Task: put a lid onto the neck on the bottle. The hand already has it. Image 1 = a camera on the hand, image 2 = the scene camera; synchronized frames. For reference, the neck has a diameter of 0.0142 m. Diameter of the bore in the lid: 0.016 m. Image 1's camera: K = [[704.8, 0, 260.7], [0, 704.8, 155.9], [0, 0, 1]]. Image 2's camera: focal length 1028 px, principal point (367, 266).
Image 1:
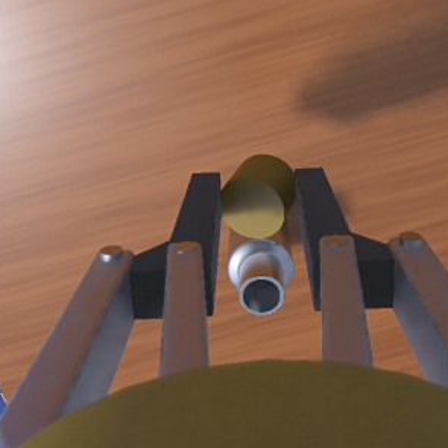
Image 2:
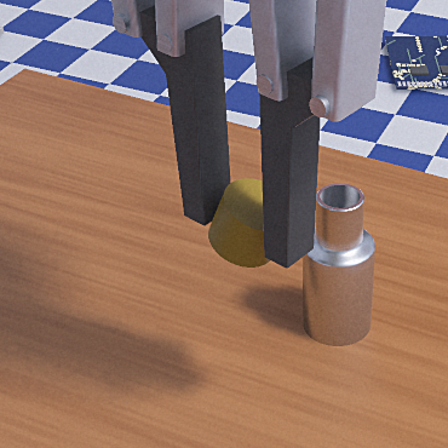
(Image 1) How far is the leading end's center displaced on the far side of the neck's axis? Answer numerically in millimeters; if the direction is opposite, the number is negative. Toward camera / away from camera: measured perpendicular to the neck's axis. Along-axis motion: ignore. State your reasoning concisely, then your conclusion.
Image 1: leading end at (267, 183), neck at (261, 296)
Image 2: leading end at (241, 241), neck at (340, 196)
Let g be the gap along the axis, d the offset away from image 1's camera, and s the offset to the right in image 1
s ≈ 3.7 mm
In image 1 it looks -31.2 mm out along the axis: 0.5 g + 0.86 d - 0.01 s = -31.2
In image 2 it looks -12.7 mm out along the axis: 0.82 g + 0.46 d + 0.34 s = -12.7
Solving: g = 4.9 mm, d = -39.1 mm
Answer: -39.1

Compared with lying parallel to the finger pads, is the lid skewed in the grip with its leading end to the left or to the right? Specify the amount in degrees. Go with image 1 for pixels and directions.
20 deg right

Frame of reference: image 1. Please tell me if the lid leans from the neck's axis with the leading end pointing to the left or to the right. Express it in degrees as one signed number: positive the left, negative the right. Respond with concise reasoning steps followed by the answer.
Leading end at (267, 183)
10 mm back along its center line: (256, 200)
If it were straight, that would be at (268, 196)
The difference has a component of 12.7 px to the left
At about 3.7 px/mm, that's 12.7 / 3.7 = 3.4 mm
Its tail end leans asin(3.4 / 10) = 20° that way, so its leading end points to the right
Answer: -20

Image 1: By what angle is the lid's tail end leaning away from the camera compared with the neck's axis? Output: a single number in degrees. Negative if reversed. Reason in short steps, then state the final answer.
Leading end at (267, 183)
10 mm back along its center line: (256, 200)
If it were straight, that would be at (268, 196)
The difference has a component of 3.8 px further from the camera
At about 3.42 px/mm, that's 3.8 / 3.42 = 1.1 mm
Its tail end leans asin(1.1 / 10) = 6° that way, so its leading end points nearer to the camera
Answer: 6

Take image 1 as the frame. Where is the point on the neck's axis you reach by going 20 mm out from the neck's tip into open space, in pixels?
(263, 332)

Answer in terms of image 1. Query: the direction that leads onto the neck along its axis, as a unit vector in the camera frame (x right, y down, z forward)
[-0.02, -0.33, 0.95]

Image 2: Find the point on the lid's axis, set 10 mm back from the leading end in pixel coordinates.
(253, 216)

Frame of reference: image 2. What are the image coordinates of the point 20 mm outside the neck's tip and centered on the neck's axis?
(341, 137)

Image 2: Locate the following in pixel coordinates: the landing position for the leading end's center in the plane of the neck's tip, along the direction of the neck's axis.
(242, 256)

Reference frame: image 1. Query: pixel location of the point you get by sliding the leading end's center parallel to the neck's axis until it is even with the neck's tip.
(267, 177)

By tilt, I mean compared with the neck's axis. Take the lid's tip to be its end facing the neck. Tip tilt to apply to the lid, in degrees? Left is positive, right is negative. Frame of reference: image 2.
-20°
